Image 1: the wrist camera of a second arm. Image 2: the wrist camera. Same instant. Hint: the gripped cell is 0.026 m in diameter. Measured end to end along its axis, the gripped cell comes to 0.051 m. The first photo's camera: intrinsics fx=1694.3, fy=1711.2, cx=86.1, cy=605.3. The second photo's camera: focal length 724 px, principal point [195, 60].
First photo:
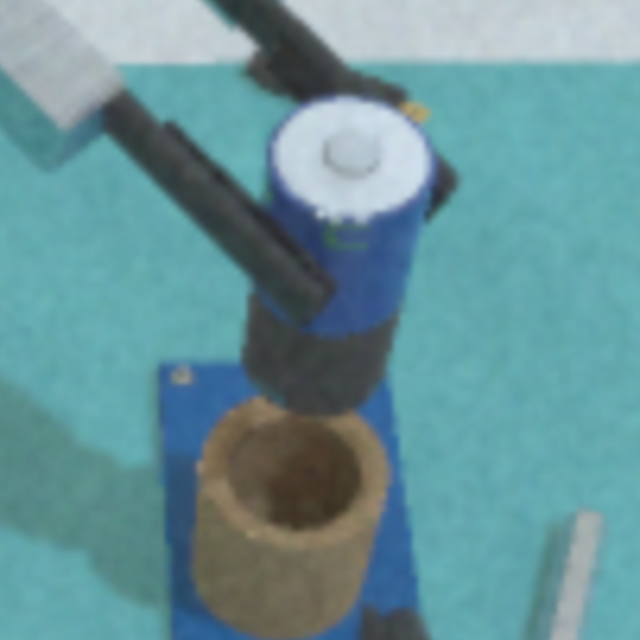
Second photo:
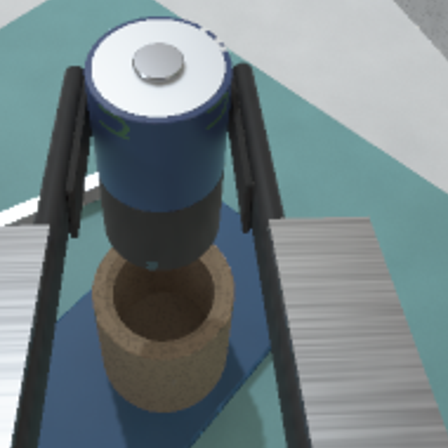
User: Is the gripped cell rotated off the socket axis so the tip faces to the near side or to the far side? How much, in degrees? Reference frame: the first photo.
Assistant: 0°
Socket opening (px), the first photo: [295, 466]
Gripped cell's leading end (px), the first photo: [314, 359]
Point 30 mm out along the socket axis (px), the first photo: [311, 372]
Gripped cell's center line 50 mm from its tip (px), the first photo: [351, 156]
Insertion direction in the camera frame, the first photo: [0.01, 0.49, 0.87]
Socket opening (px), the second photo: [163, 287]
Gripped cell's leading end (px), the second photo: [162, 218]
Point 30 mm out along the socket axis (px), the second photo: [162, 226]
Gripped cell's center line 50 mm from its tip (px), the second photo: [158, 65]
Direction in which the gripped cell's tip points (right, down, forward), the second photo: [-0.02, 0.69, 0.72]
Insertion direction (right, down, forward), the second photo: [-0.02, 0.69, 0.72]
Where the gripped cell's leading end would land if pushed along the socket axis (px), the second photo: [163, 287]
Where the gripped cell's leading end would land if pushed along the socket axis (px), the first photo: [295, 466]
